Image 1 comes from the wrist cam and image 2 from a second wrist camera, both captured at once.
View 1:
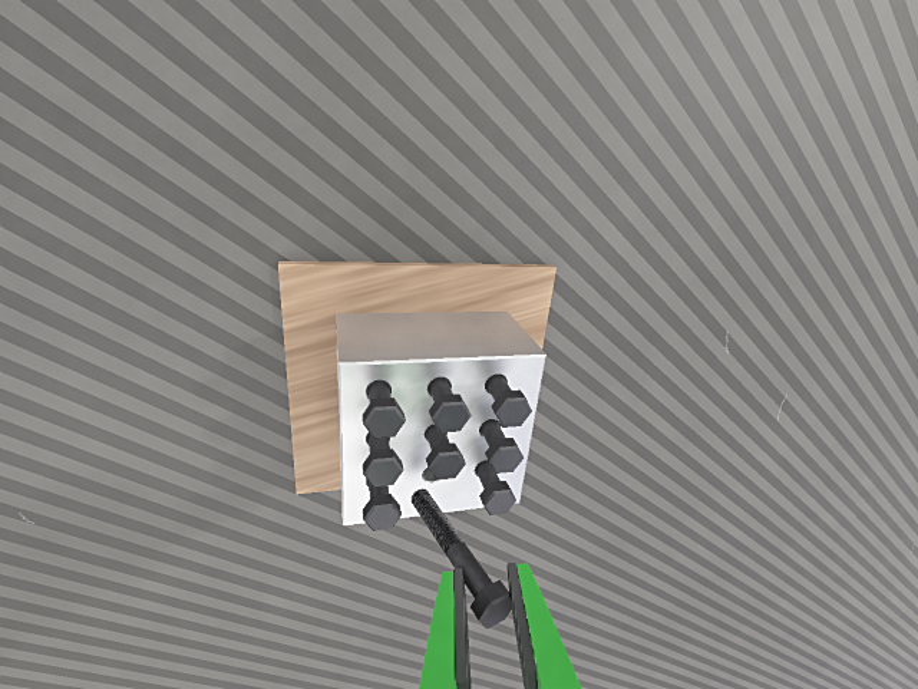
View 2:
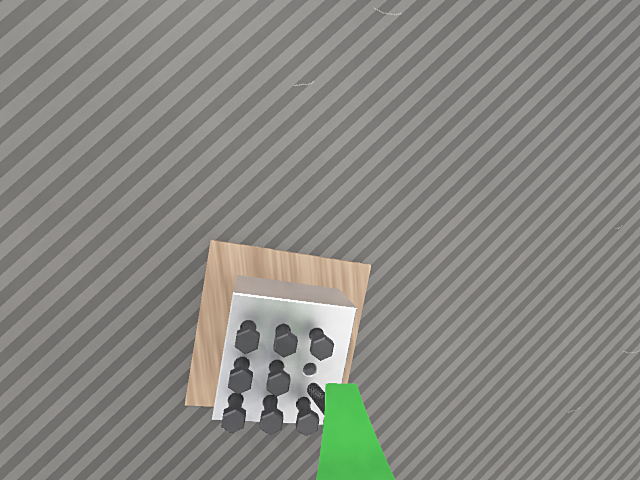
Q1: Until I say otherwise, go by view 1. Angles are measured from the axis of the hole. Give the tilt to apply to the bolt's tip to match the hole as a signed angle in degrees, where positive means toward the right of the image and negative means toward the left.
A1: +16°
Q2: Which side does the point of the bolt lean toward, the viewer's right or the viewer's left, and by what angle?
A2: The viewer's left, 16°
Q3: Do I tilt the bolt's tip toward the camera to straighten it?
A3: No.
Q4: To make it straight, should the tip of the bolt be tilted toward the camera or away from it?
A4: The tip should be tilted 5° away from the camera.
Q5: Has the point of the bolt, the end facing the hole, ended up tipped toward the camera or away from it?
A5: Toward the camera
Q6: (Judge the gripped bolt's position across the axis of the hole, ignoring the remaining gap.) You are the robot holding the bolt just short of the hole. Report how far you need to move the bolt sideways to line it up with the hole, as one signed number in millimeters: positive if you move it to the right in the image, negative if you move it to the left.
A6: +6 mm
